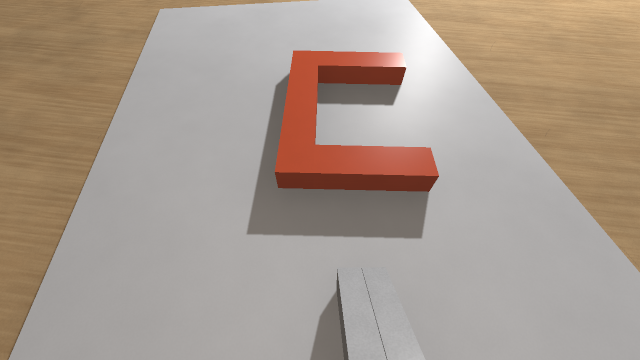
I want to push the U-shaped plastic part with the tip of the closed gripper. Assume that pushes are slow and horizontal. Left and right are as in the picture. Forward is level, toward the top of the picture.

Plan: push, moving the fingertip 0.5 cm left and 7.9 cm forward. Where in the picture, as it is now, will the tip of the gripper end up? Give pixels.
[342, 153]

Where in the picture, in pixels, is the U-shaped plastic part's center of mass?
[334, 109]

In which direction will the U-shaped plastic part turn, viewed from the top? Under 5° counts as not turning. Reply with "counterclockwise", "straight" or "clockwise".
straight

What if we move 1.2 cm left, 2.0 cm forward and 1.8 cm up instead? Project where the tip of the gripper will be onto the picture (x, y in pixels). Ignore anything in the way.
[335, 222]

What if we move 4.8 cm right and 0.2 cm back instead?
[460, 283]
